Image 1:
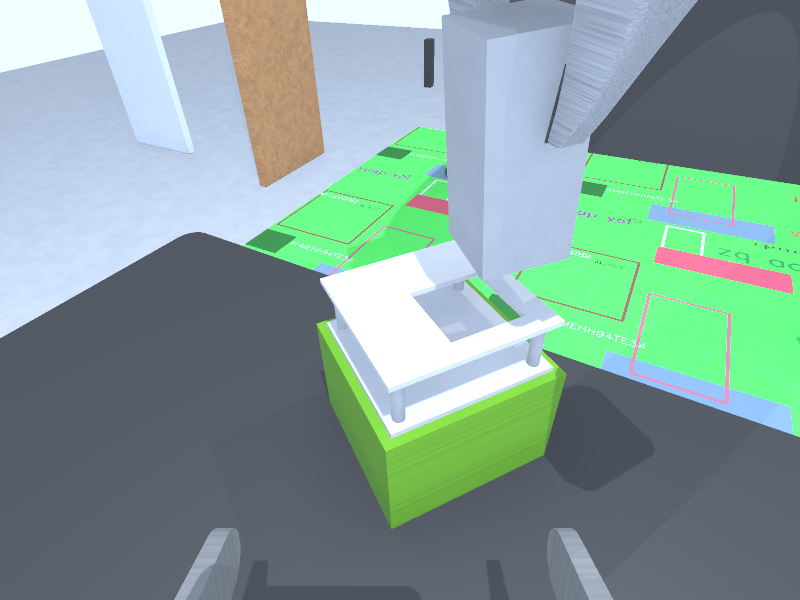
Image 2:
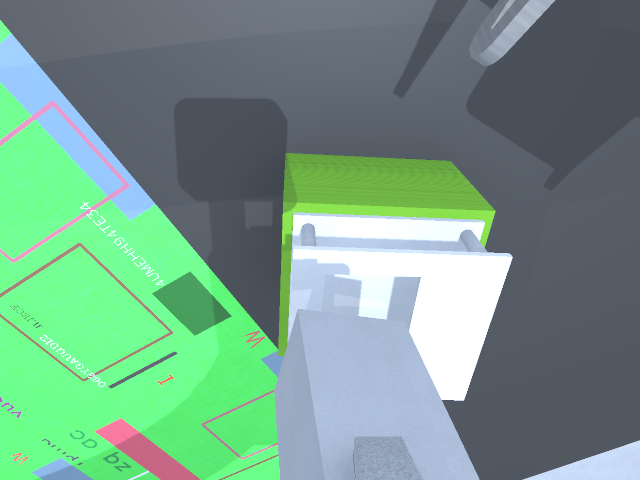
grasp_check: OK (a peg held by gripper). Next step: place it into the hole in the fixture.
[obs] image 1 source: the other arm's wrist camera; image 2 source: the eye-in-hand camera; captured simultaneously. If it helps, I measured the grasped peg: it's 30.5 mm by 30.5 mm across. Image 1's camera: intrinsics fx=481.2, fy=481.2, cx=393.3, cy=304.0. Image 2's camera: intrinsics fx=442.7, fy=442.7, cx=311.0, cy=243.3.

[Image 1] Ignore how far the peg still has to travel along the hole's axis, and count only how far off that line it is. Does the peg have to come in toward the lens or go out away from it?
in

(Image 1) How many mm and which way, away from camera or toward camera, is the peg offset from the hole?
4.9 mm away from the camera.

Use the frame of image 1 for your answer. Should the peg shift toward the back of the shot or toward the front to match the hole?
Toward the front

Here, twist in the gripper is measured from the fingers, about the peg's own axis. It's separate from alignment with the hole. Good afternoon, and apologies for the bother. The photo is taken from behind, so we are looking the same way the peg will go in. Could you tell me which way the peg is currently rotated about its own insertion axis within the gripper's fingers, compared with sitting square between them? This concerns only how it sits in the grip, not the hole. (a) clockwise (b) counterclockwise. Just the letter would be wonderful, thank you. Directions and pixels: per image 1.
a

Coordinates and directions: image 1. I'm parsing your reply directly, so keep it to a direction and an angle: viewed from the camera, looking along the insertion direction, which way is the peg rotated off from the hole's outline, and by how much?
clockwise 11°

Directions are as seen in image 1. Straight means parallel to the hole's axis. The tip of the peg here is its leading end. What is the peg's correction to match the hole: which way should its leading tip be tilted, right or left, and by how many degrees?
Left, 4 degrees

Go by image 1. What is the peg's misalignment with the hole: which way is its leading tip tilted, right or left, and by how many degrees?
Right, 4 degrees

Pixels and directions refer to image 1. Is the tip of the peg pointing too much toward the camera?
No

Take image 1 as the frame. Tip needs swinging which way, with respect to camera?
Toward the camera.

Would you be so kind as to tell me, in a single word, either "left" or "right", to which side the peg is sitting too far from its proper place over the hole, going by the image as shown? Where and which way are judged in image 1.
right
